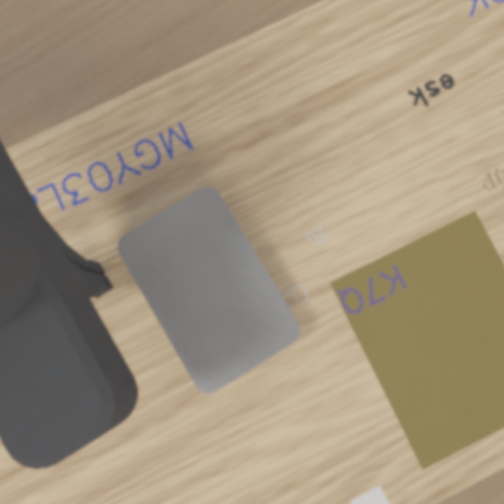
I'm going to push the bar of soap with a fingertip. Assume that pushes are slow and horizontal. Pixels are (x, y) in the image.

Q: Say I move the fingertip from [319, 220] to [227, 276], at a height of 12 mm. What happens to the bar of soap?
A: It slides along with almost no turn.
